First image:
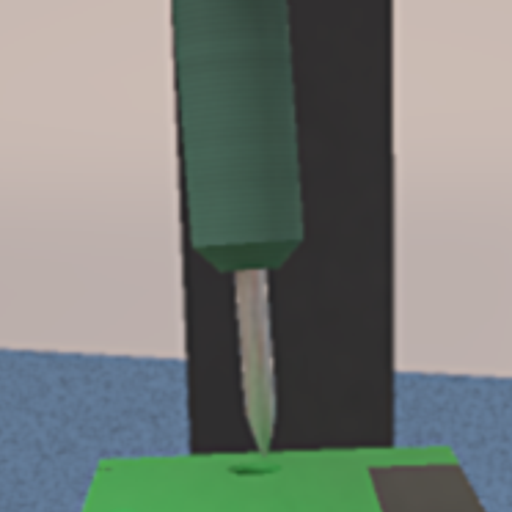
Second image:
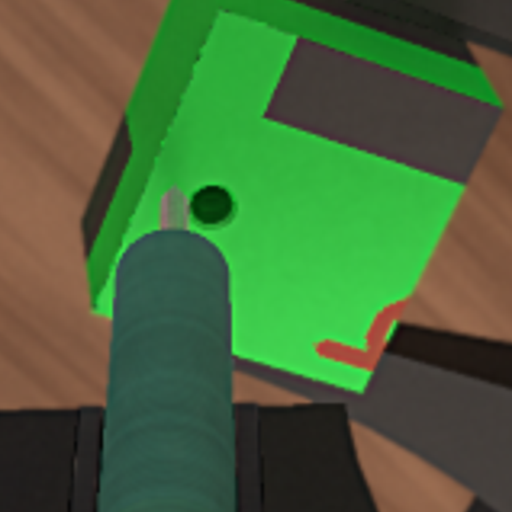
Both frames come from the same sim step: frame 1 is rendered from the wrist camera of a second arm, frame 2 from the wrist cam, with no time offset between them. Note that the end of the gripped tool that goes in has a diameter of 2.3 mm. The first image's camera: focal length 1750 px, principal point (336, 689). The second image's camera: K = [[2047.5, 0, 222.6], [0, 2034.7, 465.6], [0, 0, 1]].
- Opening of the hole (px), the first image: (254, 468)
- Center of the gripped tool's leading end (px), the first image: (264, 456)
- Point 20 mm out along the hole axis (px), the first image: (242, 200)
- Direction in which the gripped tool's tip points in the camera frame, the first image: [0.07, 0.97, 0.24]
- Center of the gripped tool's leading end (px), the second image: (174, 186)
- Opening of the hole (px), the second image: (212, 207)
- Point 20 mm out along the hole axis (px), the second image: (242, 326)
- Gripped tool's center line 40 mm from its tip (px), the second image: (168, 451)
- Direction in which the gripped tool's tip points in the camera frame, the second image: [-0.01, -0.54, 0.84]
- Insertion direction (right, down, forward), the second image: [-0.12, -0.54, 0.83]
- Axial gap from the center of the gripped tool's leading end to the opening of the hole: 0 mm
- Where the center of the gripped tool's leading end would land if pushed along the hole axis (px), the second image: (174, 185)
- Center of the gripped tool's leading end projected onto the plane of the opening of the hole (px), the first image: (264, 458)

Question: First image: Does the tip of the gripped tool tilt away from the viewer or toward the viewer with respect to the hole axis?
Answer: Toward

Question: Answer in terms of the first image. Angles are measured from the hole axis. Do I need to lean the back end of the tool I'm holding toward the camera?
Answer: Yes.

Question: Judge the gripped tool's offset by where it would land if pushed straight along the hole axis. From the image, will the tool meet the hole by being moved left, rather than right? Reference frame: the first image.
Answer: Yes

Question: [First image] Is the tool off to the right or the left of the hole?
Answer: It's off to the right.

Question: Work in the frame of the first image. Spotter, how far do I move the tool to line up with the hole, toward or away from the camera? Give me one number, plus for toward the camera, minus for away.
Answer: +4 mm

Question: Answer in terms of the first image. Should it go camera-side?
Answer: Yes.

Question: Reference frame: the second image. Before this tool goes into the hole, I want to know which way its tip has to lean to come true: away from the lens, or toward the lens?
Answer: Toward the lens

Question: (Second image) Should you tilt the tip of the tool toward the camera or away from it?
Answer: toward
